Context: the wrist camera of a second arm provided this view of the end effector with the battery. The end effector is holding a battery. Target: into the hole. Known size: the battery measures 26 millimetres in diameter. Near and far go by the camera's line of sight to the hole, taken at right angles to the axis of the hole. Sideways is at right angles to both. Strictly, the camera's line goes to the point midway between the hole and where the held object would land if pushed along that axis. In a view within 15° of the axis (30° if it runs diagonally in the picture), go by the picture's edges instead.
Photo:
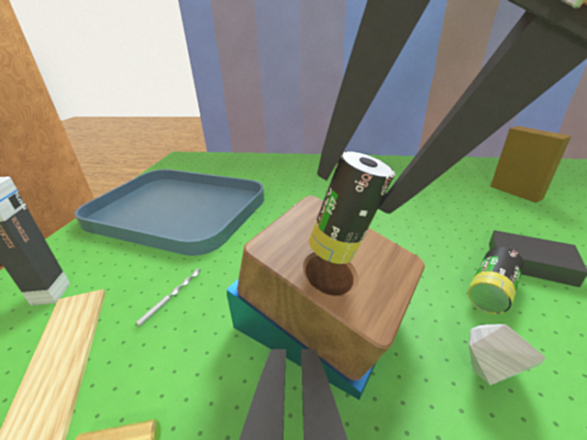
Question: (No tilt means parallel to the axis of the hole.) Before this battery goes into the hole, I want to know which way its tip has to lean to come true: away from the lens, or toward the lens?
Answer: Away from the lens

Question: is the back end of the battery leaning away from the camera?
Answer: yes

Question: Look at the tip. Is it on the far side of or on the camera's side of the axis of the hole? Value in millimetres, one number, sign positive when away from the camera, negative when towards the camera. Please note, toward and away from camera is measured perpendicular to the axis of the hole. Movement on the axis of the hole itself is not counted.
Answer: 4.1
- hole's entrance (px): [330, 271]
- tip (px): [331, 247]
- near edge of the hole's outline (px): [322, 289]
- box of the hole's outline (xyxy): [306, 252, 354, 293]
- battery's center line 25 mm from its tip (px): [348, 209]
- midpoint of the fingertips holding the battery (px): [353, 191]
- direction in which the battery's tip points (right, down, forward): [-0.27, 0.81, 0.52]
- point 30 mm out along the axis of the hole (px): [348, 234]
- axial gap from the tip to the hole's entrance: 13.0 mm
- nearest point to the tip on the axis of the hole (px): [338, 256]
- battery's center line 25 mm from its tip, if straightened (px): [346, 213]
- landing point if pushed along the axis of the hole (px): [324, 263]
